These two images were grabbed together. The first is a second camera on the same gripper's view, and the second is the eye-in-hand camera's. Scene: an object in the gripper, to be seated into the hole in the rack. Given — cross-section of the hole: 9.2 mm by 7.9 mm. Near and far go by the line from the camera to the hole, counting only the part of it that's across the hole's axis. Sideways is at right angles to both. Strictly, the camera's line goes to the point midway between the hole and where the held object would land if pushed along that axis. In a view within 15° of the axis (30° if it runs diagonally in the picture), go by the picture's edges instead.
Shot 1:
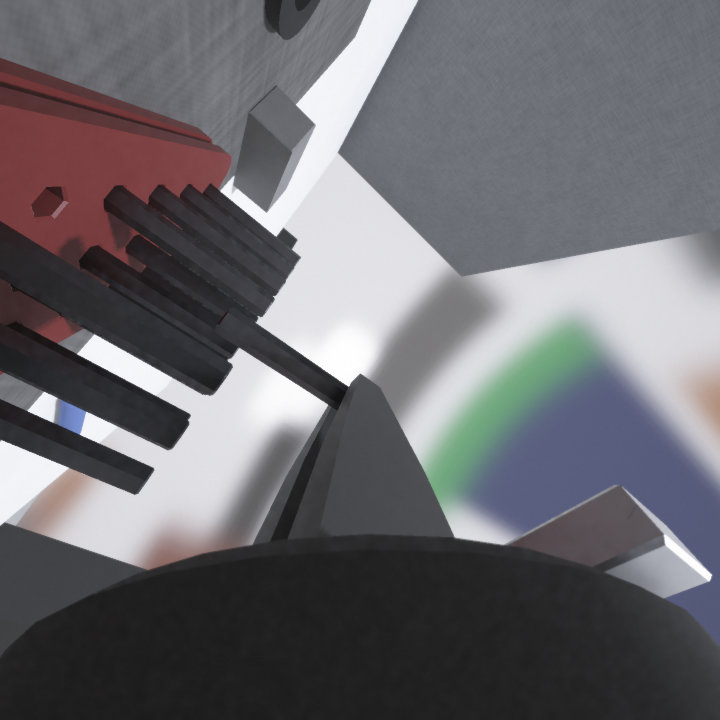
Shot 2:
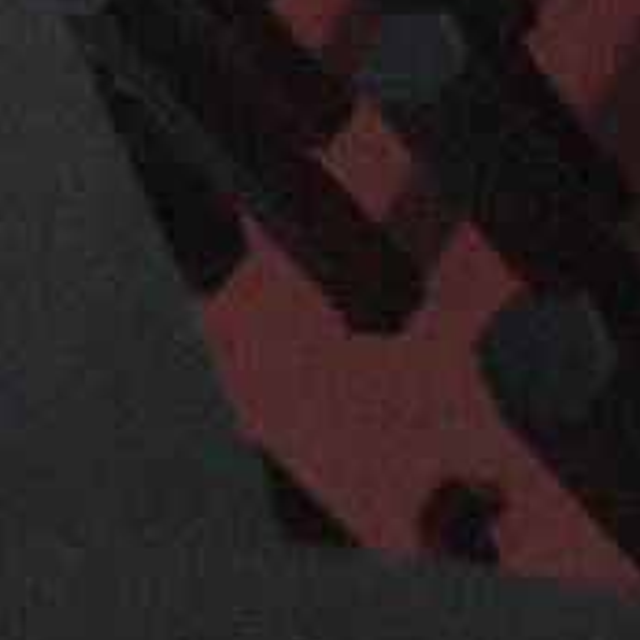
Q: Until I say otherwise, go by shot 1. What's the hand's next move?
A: It's lined up and straight, so push it straight in.
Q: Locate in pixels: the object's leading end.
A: [222, 318]
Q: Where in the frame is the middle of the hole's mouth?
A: [50, 203]
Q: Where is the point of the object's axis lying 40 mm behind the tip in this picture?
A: [335, 393]
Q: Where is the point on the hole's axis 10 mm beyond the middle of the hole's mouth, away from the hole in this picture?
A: [96, 233]
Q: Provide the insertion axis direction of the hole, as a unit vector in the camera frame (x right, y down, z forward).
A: [-0.76, -0.55, -0.34]
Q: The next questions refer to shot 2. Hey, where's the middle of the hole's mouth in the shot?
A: [464, 521]
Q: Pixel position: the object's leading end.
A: [204, 252]
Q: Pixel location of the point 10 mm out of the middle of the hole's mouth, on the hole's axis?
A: [409, 466]
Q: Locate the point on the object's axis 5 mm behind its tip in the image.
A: [169, 217]
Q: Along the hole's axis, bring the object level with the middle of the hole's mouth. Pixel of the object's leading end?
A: [466, 519]
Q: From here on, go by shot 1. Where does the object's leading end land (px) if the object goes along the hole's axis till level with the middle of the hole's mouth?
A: [50, 204]
